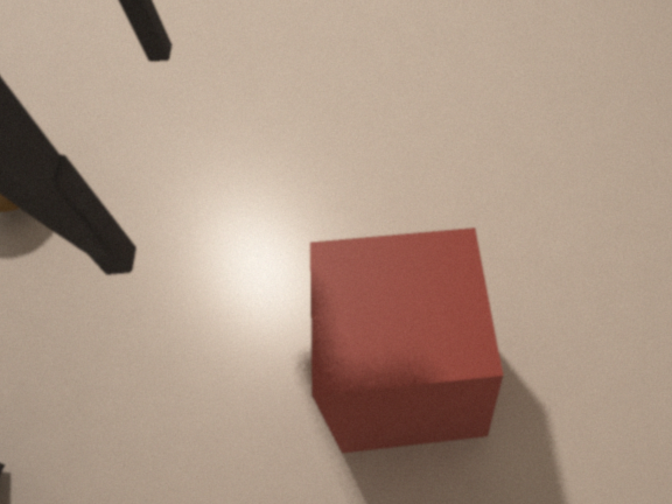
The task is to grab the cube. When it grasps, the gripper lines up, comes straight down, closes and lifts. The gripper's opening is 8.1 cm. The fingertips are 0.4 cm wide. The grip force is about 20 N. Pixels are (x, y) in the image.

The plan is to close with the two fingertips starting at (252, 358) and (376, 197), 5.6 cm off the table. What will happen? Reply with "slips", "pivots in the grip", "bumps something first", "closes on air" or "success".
slips
